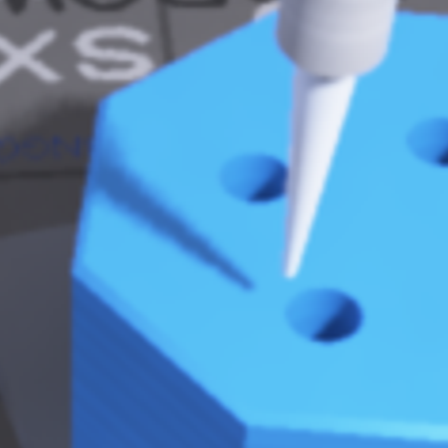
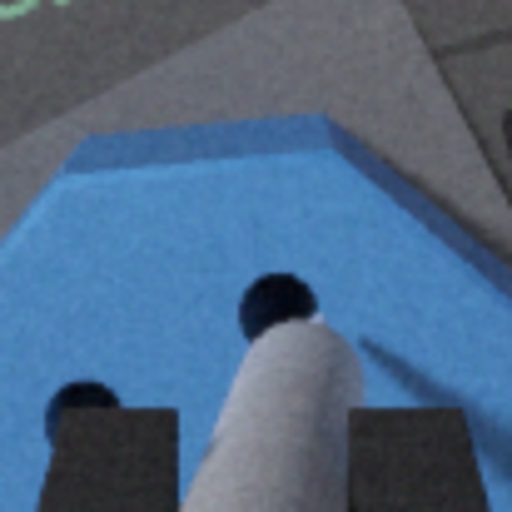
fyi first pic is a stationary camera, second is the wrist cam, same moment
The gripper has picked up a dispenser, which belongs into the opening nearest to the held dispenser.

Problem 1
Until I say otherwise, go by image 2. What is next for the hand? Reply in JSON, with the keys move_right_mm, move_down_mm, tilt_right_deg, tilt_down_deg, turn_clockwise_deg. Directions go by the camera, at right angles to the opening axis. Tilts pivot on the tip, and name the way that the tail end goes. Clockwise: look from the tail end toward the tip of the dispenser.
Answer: {"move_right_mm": -3.5, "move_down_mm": 0.5, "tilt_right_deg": 4, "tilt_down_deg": 2, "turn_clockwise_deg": 0}
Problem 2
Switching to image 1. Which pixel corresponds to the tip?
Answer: x=288, y=272
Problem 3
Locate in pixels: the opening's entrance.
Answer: x=324, y=315
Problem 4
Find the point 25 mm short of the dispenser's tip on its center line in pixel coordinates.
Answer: x=325, y=66
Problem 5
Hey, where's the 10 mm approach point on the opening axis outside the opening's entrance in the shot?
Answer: x=331, y=234
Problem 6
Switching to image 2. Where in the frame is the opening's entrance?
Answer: x=278, y=314
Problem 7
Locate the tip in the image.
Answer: x=319, y=320
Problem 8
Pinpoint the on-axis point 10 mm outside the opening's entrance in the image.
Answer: x=279, y=339
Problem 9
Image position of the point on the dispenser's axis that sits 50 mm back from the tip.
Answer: x=283, y=457
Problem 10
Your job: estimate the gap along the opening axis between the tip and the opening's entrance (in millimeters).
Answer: 5.2 mm
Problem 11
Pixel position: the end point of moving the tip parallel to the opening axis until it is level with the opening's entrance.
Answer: x=318, y=308
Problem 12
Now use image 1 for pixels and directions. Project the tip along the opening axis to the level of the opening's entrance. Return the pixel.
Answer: x=285, y=313
